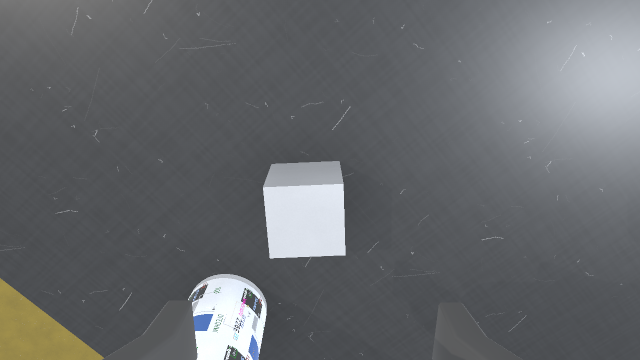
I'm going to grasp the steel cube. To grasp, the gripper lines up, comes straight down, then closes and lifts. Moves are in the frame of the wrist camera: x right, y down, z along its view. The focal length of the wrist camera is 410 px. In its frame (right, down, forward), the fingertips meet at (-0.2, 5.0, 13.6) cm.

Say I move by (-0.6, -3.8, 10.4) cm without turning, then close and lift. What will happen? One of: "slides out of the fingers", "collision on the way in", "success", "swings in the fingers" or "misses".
success

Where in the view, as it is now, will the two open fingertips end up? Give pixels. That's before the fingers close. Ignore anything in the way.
(239, 200) and (375, 201)

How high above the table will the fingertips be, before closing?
1.3 cm

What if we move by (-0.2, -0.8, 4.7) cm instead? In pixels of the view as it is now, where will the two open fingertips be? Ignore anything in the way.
(222, 274) and (401, 275)

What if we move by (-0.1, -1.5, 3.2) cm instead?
(215, 265) and (409, 266)

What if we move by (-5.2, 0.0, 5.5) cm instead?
(119, 287) and (291, 288)

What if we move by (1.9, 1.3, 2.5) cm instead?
(263, 339) and (466, 340)

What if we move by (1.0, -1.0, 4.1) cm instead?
(246, 272) and (431, 273)

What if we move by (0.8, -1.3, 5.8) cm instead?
(249, 258) and (418, 259)

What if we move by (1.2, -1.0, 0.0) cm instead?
(231, 299) and (472, 300)
